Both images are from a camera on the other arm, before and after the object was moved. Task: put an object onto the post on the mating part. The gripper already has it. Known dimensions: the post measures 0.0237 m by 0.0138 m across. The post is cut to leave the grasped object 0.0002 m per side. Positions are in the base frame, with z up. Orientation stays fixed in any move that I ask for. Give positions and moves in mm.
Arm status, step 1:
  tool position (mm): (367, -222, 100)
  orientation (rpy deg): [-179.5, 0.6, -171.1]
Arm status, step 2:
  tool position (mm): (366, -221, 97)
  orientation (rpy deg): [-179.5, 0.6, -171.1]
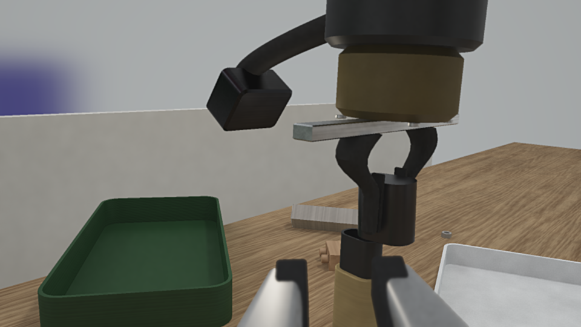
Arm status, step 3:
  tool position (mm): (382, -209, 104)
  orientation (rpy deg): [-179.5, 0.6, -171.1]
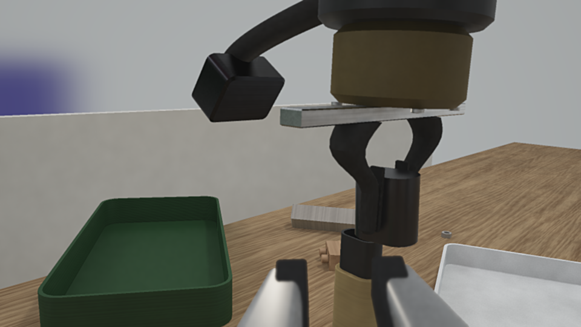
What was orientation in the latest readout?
[-179.5, 0.6, -171.1]
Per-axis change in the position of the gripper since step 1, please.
(15, 13, 4)
